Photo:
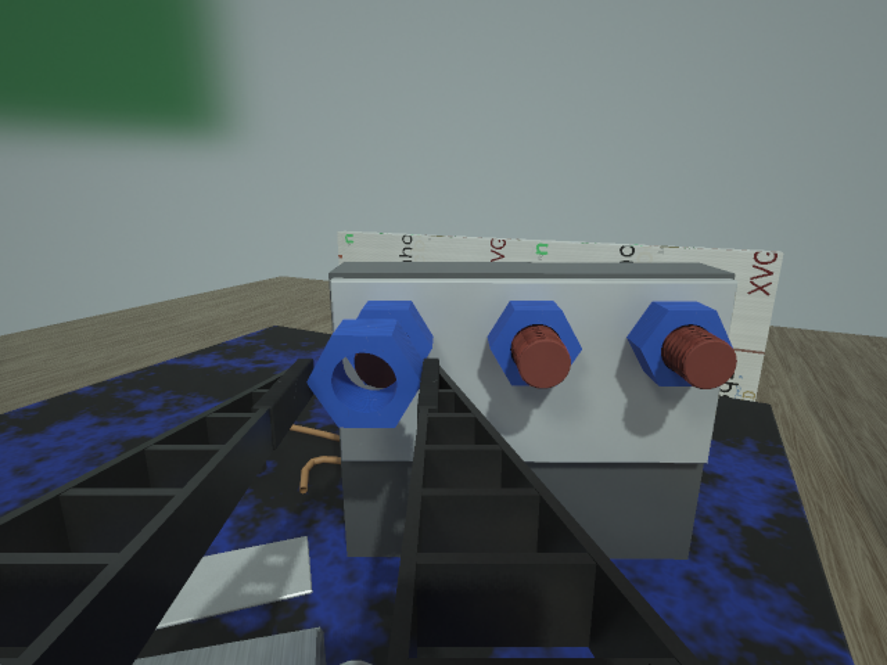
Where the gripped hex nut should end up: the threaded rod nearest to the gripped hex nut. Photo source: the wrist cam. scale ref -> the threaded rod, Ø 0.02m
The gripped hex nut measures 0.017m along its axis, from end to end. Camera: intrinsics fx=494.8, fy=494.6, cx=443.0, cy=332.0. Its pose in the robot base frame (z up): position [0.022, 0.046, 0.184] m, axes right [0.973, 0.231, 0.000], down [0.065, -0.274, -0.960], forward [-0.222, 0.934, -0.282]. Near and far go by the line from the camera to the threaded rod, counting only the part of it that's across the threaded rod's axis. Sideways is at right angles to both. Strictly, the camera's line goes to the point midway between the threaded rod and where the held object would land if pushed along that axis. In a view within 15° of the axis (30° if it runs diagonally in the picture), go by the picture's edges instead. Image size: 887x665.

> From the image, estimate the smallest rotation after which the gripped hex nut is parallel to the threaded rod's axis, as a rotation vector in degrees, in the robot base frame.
[-2, -1, 1]

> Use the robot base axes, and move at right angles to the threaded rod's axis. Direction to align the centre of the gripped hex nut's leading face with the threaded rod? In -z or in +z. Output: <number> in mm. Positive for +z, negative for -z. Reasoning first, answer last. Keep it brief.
Move right ≈ 2.6 mm, along [0.90, 0.20, -0.39]
Move away from the camera ≈ 2.4 mm, along [-0.38, -0.09, -0.92]
z: 2.6 × -0.39 + 2.4 × -0.92 = -3.2 mm
So: -3.2

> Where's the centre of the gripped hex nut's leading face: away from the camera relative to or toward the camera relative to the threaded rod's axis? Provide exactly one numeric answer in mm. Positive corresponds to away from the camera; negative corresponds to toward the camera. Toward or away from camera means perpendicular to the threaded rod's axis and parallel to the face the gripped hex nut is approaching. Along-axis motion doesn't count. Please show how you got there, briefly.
Leading end at (372, 363), threaded rod at (380, 364)
Gap along the axis ≈ 7.6 mm
Pushed straight on, it lands at (375, 355)
Its miss has a component of 6.3 px toward the camera
Scale that way ≈ 2.56 px/mm
Offset = 6.3 / 2.56 = 2.5 mm
So: -2.5

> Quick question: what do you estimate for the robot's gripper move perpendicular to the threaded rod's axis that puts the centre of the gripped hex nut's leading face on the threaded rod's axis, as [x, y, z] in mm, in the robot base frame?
[1.4, 0.3, -3.3]
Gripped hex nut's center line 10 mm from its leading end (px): (367, 374)
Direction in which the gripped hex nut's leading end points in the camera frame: [0.02, -0.32, 0.95]
